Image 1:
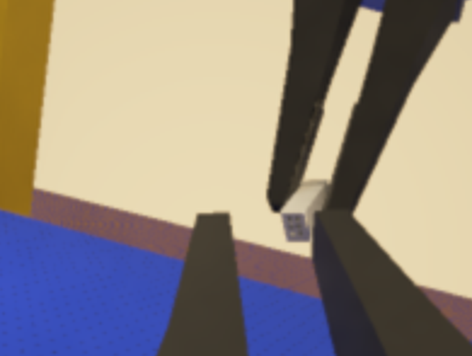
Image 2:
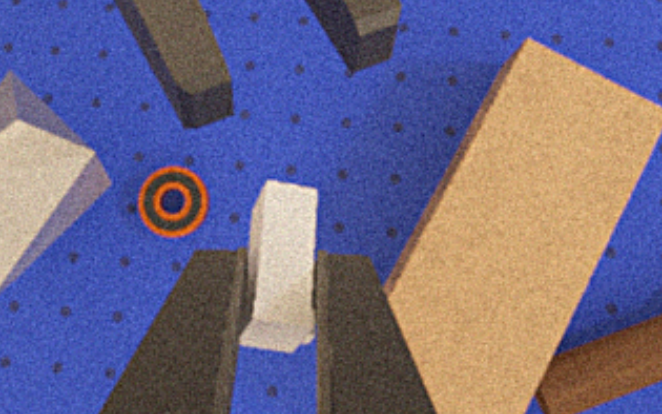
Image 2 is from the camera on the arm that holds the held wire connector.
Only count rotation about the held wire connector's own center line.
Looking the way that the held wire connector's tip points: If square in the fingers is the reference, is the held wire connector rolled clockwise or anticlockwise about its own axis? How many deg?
clockwise, 14 degrees
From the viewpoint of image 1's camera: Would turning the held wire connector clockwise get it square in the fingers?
yes
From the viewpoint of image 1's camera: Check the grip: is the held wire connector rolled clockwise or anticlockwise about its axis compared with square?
anticlockwise
